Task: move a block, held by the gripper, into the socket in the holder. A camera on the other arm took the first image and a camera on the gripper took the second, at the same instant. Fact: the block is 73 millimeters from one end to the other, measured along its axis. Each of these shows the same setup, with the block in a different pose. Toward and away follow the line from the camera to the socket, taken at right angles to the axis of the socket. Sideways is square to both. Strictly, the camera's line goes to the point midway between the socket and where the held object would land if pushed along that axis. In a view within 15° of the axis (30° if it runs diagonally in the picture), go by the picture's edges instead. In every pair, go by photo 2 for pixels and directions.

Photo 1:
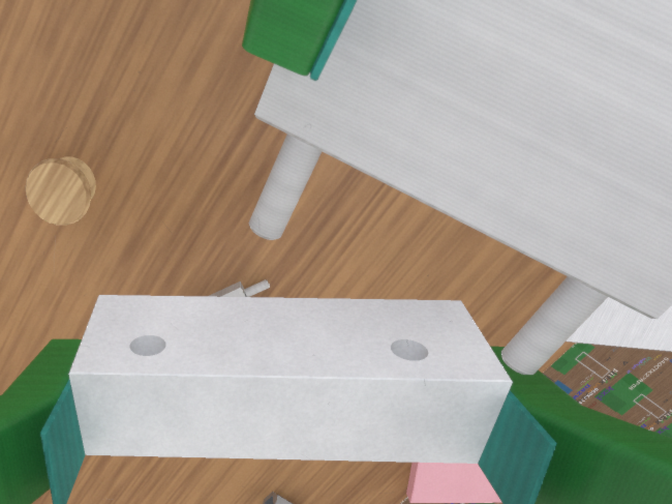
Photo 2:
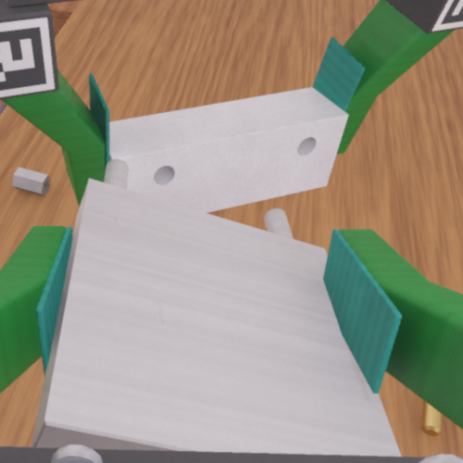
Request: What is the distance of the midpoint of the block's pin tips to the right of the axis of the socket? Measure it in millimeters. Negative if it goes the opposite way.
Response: -13

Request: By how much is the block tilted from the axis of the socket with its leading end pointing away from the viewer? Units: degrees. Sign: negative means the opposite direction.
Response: +13.0

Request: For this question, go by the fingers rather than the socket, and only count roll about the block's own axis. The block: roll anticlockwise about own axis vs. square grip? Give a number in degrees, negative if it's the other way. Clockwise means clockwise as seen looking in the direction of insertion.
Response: -19.5

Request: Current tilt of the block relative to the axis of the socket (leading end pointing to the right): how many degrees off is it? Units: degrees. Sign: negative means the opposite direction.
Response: +15.6

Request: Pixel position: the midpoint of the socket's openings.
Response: (238, 160)

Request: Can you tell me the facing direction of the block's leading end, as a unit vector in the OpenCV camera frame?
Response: [0.03, -0.68, 0.73]

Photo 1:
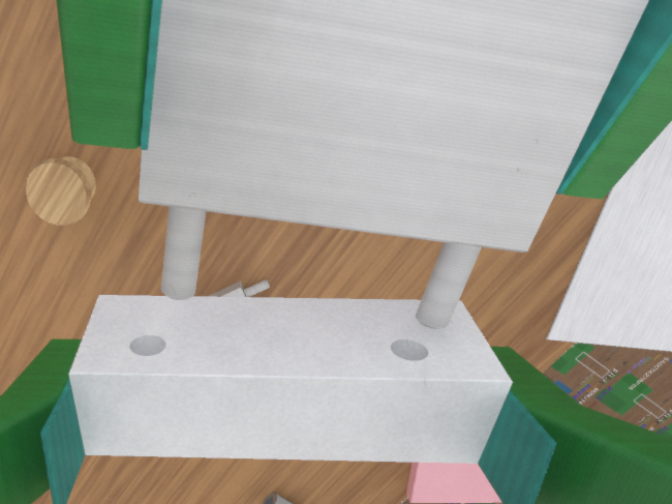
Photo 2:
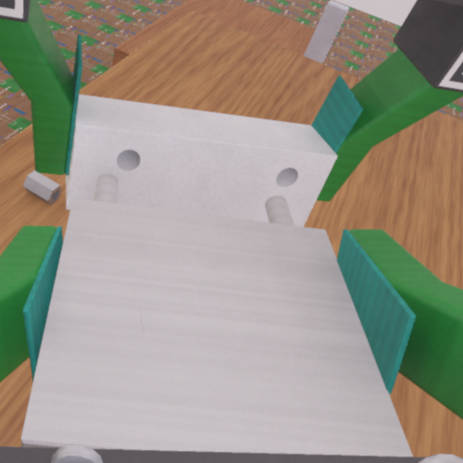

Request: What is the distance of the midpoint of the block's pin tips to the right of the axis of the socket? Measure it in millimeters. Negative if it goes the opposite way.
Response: -7

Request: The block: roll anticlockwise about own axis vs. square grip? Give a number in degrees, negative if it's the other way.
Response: -8.2

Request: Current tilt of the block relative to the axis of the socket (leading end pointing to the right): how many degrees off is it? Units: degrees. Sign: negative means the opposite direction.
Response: +8.9

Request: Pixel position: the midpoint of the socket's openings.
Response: (210, 169)

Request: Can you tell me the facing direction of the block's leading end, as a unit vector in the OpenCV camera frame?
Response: [0.03, -0.68, 0.73]

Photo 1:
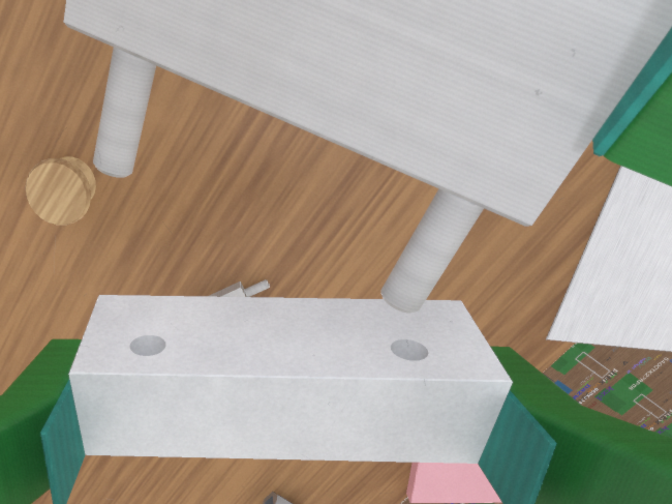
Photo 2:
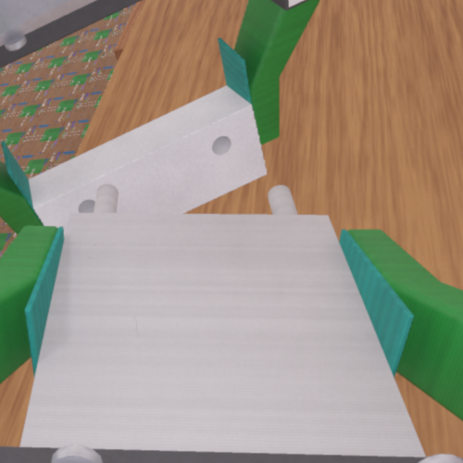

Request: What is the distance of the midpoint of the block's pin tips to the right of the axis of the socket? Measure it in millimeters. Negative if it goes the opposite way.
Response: +6

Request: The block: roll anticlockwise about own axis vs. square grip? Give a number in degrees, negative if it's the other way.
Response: 0.0

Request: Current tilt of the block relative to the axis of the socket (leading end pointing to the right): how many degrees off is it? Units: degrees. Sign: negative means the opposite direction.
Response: +17.4

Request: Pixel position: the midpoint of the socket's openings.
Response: (154, 177)

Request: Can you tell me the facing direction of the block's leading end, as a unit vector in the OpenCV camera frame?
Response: [0.03, -0.68, 0.73]

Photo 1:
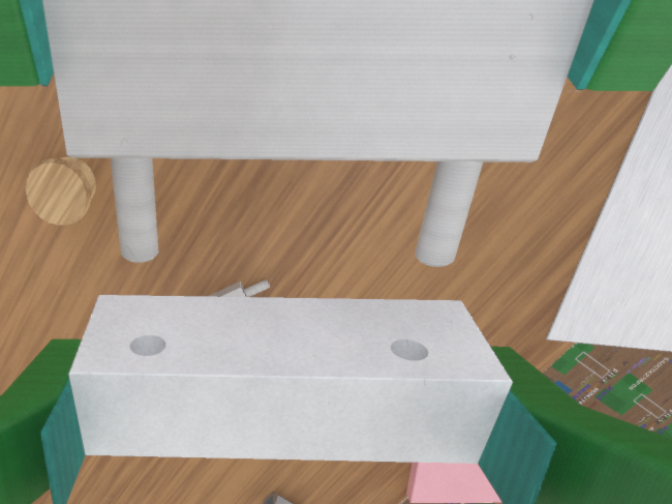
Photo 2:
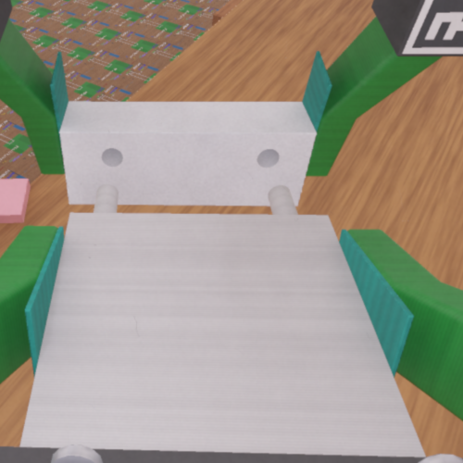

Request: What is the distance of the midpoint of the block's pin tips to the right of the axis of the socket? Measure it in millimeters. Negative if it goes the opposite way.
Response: 0

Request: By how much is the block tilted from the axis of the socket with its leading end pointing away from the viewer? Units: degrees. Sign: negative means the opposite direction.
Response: 0.0

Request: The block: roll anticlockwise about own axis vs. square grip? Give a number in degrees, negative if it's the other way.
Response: 0.0

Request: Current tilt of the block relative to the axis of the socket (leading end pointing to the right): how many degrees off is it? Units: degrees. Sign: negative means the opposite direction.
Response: 0.0

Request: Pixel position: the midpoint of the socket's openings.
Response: (189, 158)

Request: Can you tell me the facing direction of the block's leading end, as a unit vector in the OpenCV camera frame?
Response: [0.03, -0.68, 0.73]

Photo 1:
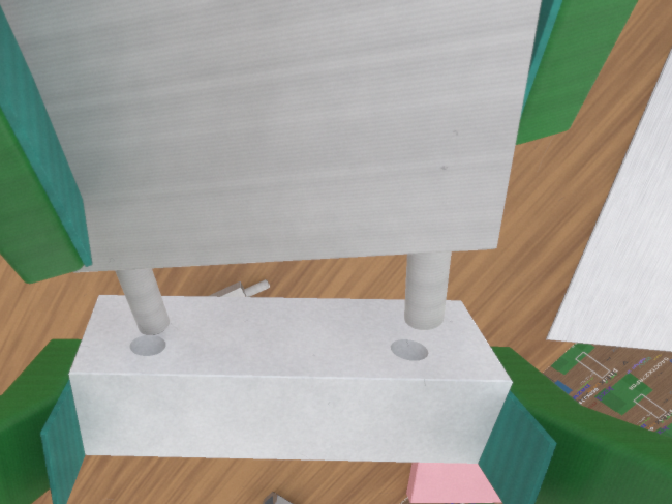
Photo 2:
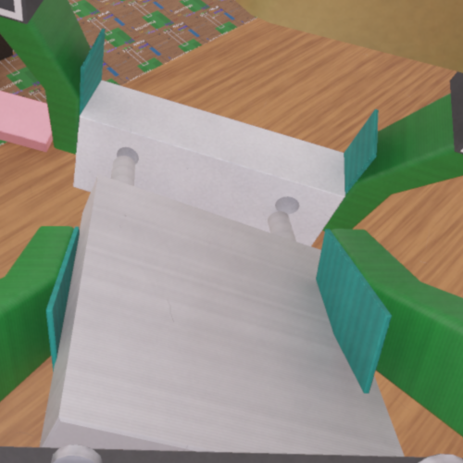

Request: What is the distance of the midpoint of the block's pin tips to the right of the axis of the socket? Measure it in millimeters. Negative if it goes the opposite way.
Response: 0

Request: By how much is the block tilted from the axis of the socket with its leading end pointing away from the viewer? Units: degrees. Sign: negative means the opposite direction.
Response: +6.7

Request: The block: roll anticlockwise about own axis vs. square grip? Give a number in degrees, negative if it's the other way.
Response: -22.0

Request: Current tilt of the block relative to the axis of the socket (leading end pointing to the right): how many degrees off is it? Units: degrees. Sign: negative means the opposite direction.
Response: -12.2

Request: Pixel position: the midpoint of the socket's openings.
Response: (206, 180)

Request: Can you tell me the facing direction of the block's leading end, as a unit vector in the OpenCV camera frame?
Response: [0.03, -0.68, 0.73]

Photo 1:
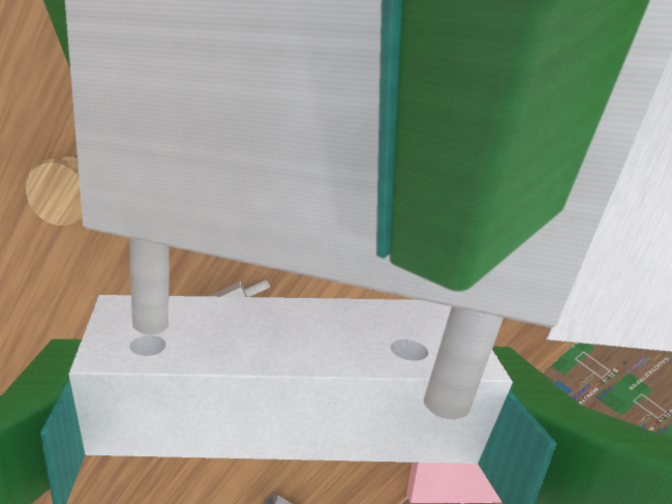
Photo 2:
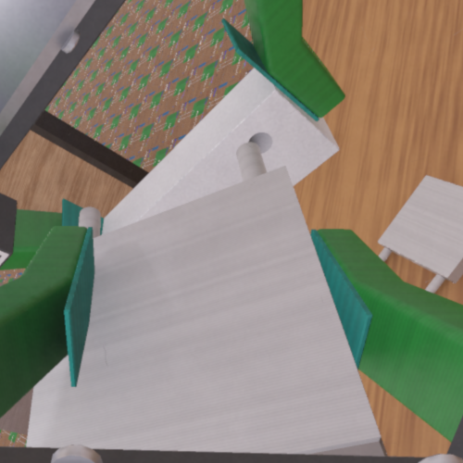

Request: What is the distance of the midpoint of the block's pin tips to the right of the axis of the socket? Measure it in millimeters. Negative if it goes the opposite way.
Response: -9

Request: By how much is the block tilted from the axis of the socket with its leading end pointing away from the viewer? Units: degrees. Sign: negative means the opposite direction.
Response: -6.0

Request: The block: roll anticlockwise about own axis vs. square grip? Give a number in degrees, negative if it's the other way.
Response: +26.1

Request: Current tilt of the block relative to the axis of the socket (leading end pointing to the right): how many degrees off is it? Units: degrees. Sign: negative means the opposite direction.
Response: -2.4

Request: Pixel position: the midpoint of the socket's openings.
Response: (199, 197)

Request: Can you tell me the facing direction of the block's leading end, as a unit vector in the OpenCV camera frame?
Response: [-0.02, -0.75, 0.66]
